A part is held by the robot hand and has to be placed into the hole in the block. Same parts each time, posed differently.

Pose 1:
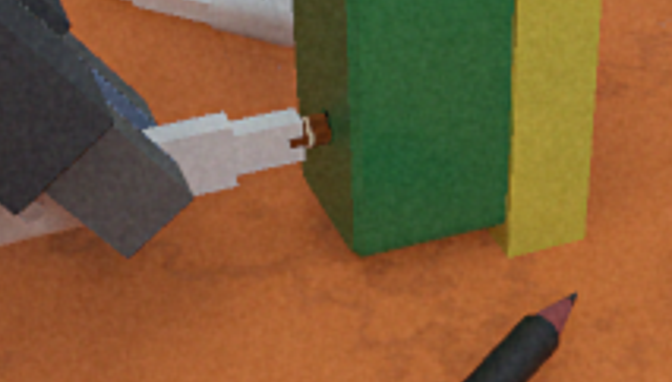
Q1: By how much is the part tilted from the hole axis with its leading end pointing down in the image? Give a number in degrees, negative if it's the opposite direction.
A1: 0
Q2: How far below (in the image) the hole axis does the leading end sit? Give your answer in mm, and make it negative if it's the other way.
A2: 0.2
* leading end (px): (325, 128)
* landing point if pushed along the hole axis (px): (326, 128)

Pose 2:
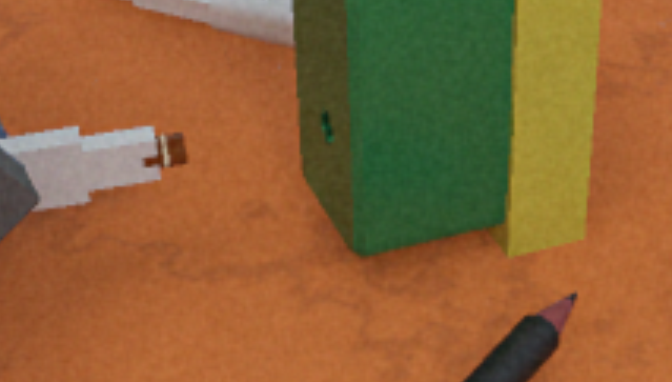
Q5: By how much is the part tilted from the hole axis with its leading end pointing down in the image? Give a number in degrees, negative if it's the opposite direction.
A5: 3
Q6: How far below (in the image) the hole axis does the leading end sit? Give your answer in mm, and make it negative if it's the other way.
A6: -1.8
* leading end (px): (185, 148)
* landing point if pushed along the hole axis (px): (326, 117)

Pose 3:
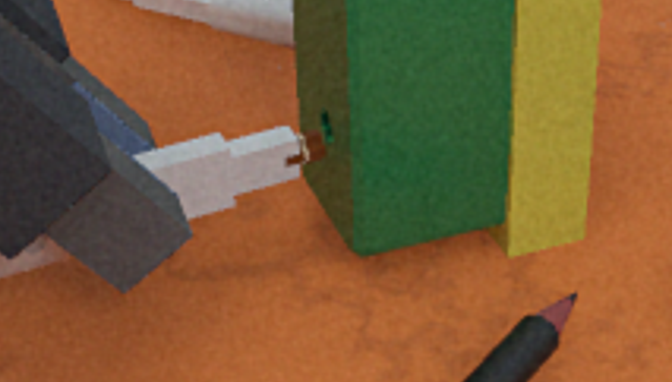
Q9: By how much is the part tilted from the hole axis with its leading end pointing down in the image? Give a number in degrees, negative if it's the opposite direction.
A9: -3
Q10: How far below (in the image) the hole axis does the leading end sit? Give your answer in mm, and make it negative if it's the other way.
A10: 3.1
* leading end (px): (319, 144)
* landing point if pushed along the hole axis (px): (330, 141)
